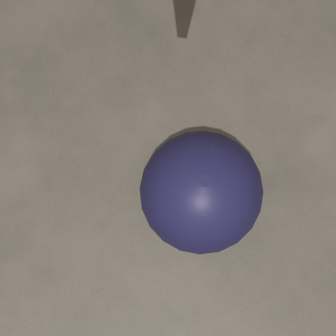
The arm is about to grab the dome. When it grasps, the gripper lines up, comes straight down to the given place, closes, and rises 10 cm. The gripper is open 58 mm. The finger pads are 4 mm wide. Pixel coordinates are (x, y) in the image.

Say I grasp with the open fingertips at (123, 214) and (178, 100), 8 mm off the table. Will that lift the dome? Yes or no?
No
